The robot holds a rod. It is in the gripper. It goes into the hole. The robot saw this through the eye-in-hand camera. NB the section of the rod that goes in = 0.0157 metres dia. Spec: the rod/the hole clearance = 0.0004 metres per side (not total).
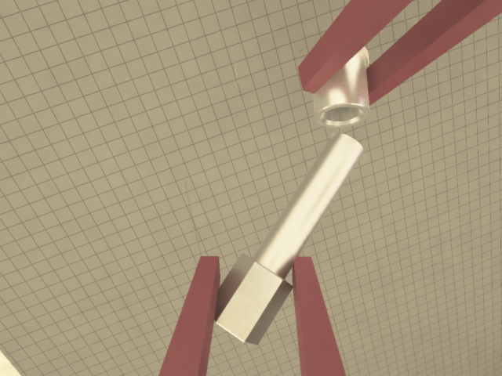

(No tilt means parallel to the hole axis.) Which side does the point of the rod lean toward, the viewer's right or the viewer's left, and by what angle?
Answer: The viewer's right, 32°
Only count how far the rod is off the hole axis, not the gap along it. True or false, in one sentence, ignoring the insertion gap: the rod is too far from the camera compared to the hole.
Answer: False, it is not too far from the camera.
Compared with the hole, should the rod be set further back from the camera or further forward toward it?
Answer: Further back
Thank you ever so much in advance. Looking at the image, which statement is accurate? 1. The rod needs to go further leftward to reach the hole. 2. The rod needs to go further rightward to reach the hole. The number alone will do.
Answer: 1
